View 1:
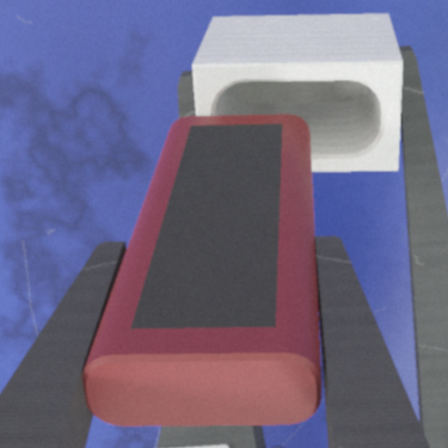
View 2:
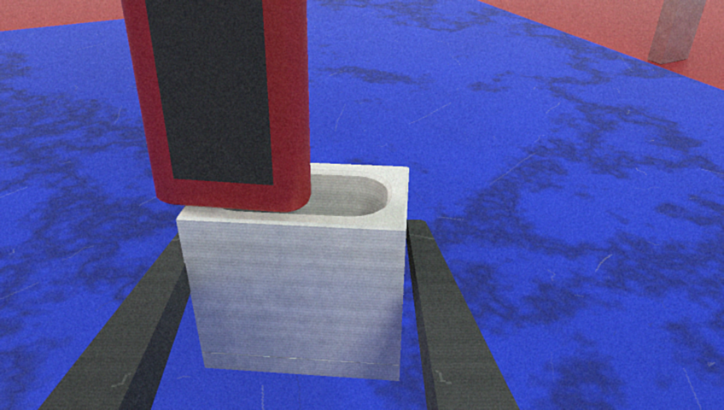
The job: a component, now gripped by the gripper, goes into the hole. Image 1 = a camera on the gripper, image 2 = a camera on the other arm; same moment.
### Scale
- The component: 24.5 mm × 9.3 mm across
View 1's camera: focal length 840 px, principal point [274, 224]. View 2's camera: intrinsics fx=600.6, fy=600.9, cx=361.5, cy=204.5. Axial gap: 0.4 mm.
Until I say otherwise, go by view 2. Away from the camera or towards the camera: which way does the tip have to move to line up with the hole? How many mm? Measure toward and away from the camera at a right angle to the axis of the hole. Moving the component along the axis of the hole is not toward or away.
away, 0.5 mm
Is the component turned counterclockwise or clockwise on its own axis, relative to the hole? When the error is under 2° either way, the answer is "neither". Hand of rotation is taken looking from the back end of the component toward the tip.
neither
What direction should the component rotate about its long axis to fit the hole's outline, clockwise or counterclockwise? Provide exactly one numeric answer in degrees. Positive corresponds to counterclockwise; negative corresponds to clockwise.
0
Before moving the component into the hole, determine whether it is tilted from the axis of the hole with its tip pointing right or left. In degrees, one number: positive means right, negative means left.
-1
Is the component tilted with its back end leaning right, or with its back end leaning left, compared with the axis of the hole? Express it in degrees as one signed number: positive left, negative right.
-1
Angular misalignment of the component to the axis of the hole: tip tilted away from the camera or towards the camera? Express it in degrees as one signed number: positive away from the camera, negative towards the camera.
0
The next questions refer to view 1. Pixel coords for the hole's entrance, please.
[297, 119]
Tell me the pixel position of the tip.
[239, 139]
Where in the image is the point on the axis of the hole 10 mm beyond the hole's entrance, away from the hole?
[296, 142]
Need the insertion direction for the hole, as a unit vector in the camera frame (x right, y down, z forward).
[0.05, -0.47, 0.88]
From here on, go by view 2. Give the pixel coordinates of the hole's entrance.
[300, 189]
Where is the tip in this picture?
[234, 195]
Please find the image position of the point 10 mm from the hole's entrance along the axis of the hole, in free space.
[297, 134]
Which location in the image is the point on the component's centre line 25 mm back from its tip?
[218, 39]
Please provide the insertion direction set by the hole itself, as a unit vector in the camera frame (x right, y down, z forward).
[0.00, 0.85, 0.52]
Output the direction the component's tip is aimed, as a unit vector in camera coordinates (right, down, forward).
[-0.02, 0.85, 0.53]
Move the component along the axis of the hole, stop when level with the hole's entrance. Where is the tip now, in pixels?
[234, 197]
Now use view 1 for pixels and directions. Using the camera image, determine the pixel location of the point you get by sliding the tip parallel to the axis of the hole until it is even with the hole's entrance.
[239, 138]
